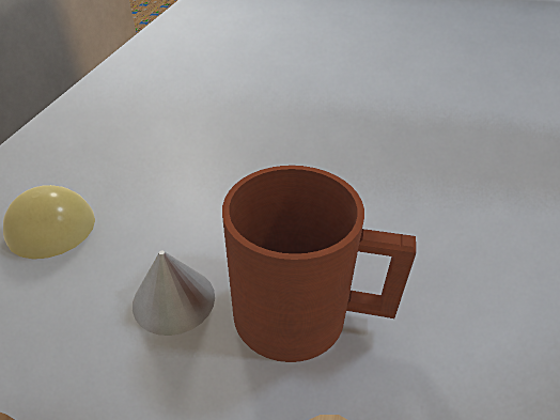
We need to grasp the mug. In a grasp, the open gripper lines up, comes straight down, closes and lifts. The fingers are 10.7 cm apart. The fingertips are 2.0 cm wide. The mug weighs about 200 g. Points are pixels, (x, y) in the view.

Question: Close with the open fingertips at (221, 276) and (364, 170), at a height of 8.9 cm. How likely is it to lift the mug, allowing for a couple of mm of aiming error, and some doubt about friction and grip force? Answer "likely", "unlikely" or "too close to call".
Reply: too close to call
